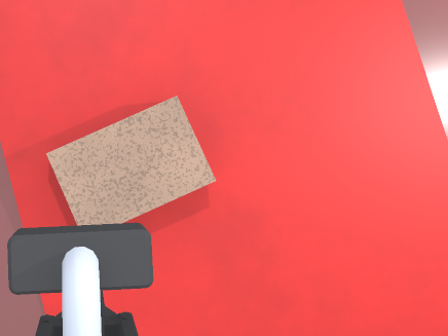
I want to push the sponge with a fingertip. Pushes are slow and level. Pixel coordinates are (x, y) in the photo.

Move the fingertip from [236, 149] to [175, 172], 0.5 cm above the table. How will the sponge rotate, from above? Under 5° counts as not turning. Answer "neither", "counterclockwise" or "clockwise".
clockwise
